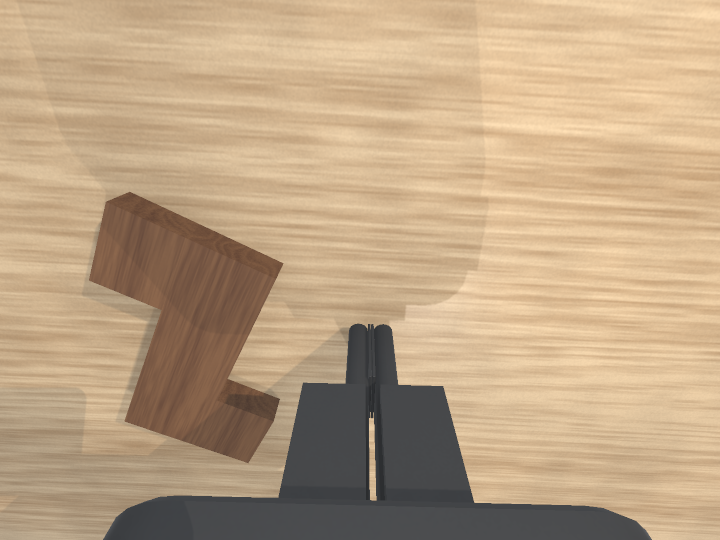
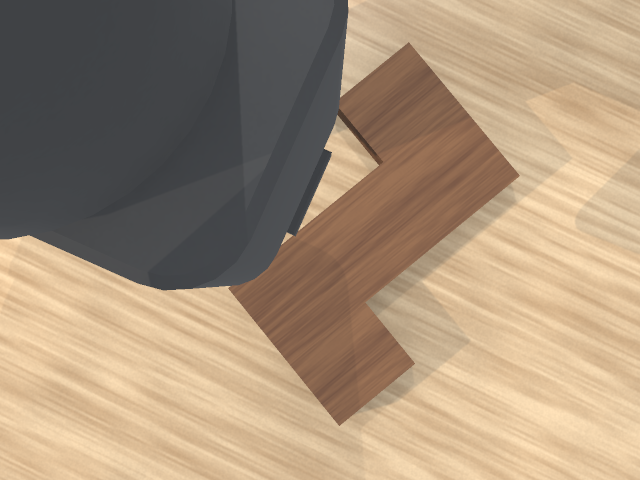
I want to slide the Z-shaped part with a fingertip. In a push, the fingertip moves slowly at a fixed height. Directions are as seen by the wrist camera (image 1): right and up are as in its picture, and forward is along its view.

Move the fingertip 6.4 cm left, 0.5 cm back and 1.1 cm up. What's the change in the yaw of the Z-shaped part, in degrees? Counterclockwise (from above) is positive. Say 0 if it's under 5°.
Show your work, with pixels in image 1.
The push goes from (370, 343) to (185, 313).
In image 1, it goes mostly left.
The center of mass is at (198, 348).
The push's line passes above the center of mass.
Pushing left, above the center of mass, turns it counterclockwise.
Answer: 31

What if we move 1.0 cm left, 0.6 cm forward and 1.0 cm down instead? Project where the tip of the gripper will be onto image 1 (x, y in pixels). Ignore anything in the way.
(342, 367)

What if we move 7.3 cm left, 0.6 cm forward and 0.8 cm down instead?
(175, 362)
